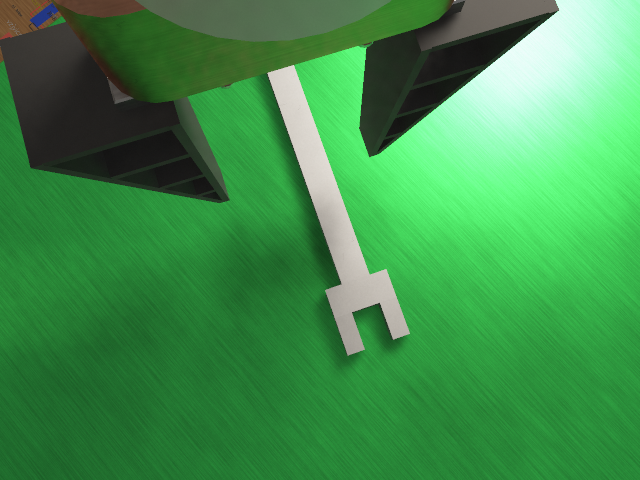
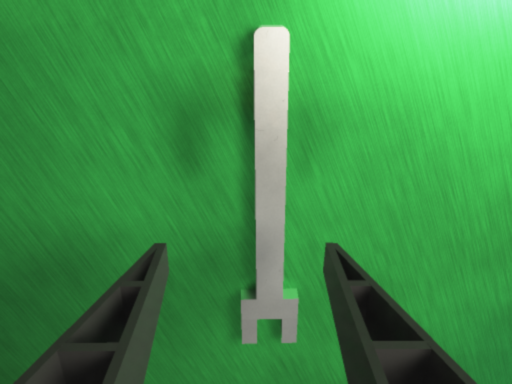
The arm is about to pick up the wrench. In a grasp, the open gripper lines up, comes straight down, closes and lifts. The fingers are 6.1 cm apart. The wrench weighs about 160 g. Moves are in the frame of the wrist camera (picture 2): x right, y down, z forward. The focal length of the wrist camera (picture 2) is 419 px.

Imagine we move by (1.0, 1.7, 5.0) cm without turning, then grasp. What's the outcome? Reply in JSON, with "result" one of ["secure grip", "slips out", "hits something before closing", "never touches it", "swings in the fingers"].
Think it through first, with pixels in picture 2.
Open fingertips: (207, 275) and (327, 274)
Their height above the table: 0.5 cm
Way in: clear.
The fingers overlap it by 0.3 cm from their tips.
Width at the pads: 1.3 cm
Once gripped, the pads press on it head-on.
Weight: about 160 g
Center of mass: (269, 224), 2.9 cm horizontally from the middle of where it's gripped
The pads can hold that.
Answer: {"result": "secure grip"}

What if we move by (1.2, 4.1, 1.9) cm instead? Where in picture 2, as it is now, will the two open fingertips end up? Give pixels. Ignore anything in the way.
(204, 345) and (344, 344)

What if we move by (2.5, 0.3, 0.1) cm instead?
(232, 263) and (387, 263)

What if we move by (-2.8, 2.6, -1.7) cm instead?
(78, 339) and (253, 337)

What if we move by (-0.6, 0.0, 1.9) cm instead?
(163, 250) and (303, 250)

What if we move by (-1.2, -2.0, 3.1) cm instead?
(156, 204) and (288, 204)

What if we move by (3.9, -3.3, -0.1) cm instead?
(268, 171) and (424, 172)

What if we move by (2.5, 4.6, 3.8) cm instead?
(237, 341) and (363, 340)

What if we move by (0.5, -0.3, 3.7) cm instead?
(195, 239) and (322, 239)
